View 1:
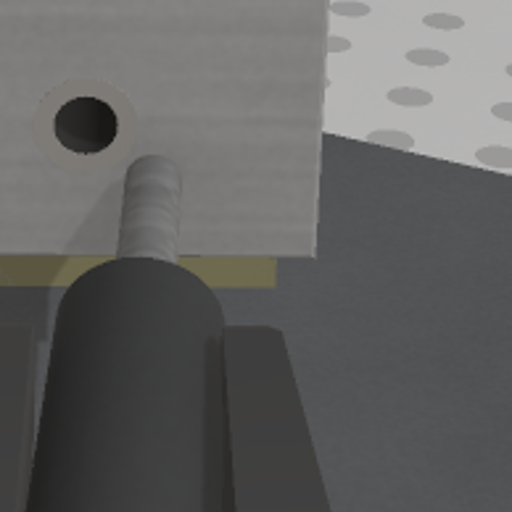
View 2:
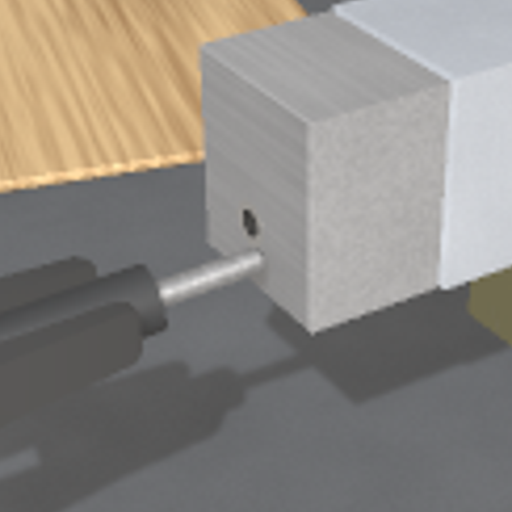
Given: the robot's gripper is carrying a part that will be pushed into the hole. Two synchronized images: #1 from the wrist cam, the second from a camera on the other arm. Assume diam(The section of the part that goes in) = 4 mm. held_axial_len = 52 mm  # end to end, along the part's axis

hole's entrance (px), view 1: (85, 125)
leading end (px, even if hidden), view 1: (154, 175)
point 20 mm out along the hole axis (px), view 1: (82, 269)
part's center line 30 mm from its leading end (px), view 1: (129, 456)
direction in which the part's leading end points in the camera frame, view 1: [0.05, -0.38, 0.92]
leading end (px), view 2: (260, 258)
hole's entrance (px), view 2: (250, 223)
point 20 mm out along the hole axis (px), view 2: (132, 261)
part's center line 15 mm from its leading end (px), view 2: (170, 290)
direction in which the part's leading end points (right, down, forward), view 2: [0.88, -0.35, 0.32]
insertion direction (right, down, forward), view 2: [0.85, -0.32, 0.41]
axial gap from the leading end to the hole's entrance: 1.1 mm
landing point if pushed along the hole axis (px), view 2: (267, 256)
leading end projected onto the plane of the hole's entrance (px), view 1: (153, 167)
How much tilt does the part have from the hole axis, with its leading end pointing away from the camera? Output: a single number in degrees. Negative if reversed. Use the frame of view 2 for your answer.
-6
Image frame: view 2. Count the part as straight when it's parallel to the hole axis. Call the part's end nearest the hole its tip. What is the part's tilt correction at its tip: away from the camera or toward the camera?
The tip needs 6° away from the camera.
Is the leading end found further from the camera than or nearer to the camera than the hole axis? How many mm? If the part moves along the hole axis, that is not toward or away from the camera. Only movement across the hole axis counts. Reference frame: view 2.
nearer, 2.1 mm
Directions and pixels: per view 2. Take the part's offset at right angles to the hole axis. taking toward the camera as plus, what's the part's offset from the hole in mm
+2.1 mm
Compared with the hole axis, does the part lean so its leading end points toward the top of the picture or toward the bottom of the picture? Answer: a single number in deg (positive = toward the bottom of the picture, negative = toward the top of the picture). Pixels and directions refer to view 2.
-1
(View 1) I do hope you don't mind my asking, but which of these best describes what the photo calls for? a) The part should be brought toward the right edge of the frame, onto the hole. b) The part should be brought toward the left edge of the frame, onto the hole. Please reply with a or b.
b
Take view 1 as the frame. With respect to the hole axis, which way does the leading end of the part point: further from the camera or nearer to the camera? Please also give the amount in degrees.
nearer, 4°
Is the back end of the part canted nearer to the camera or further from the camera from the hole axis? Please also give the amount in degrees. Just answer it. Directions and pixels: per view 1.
further, 4°
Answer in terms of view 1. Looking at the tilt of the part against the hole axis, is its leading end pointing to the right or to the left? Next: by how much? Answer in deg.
right, 4°
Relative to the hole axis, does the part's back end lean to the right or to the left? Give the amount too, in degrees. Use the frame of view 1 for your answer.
left, 4°
